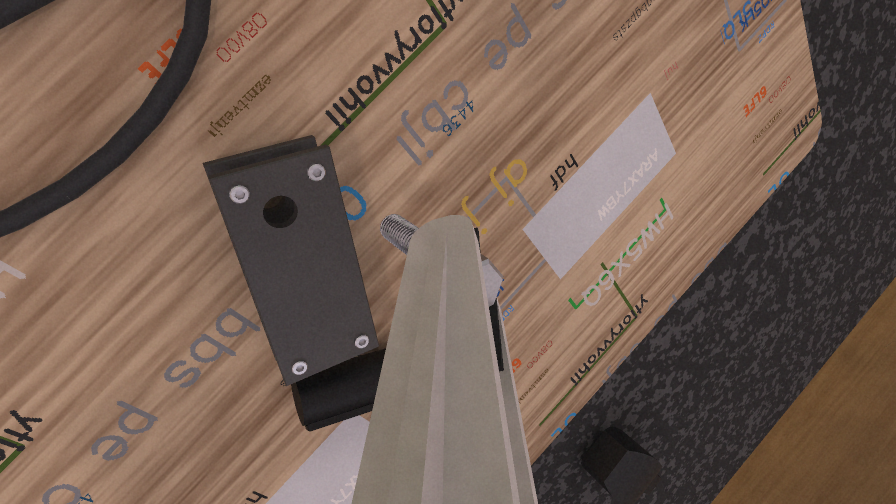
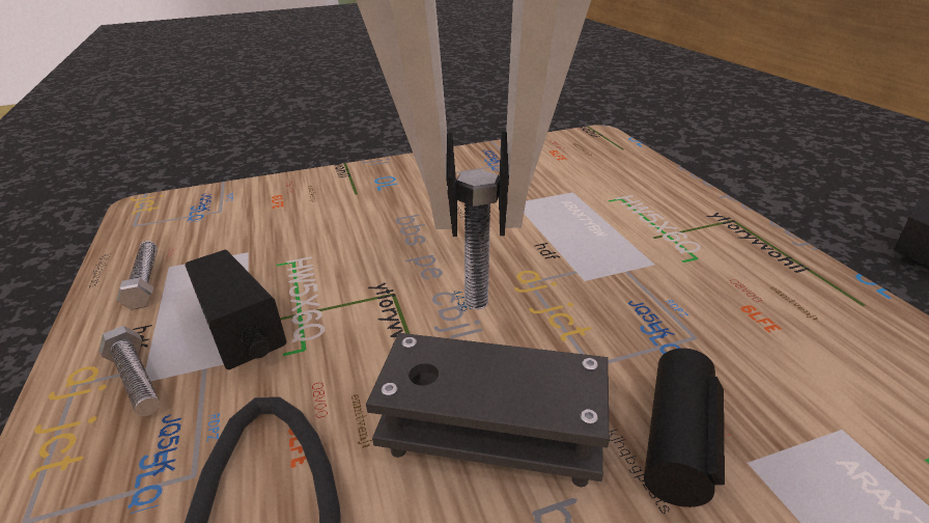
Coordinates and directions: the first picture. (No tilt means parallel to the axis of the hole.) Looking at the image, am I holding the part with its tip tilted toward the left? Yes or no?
Yes
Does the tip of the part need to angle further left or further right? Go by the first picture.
Further right
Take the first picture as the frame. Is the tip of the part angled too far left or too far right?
Too far left
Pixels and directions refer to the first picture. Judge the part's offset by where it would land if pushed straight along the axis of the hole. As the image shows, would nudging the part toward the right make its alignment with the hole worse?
Yes
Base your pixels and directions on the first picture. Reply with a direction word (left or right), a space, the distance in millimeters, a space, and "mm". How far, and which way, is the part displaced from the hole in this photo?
right 29.0 mm
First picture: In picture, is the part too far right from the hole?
Yes
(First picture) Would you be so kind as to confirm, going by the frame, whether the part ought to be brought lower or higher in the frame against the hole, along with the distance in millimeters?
Higher, 6.8 mm
